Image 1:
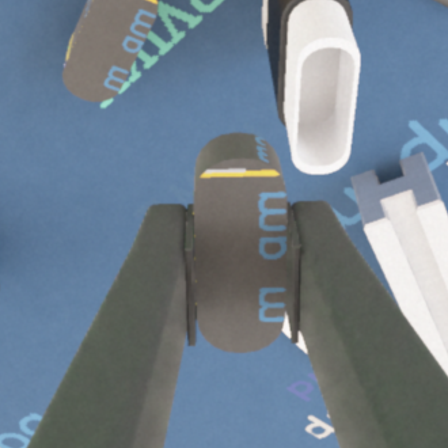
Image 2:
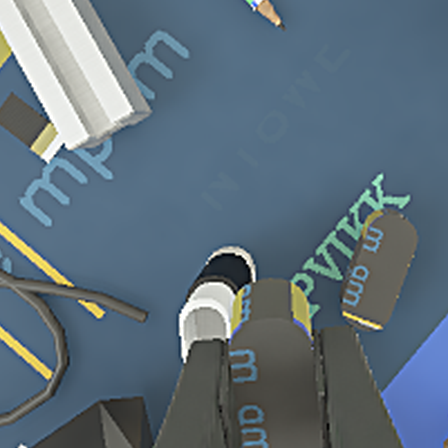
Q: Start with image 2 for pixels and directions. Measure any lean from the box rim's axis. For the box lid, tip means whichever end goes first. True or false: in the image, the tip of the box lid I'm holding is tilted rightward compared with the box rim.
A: False
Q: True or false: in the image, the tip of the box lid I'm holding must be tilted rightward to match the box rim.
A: True
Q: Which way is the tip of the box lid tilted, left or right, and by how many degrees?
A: Left, 8 degrees
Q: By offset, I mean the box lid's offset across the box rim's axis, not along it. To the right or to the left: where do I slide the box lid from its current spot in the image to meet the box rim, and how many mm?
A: To the left, 17.6 mm
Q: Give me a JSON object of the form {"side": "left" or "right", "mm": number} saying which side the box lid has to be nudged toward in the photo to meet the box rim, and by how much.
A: {"side": "left", "mm": 17.6}
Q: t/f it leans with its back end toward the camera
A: false
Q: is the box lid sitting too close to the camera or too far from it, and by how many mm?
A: too close to the camera, 20.0 mm
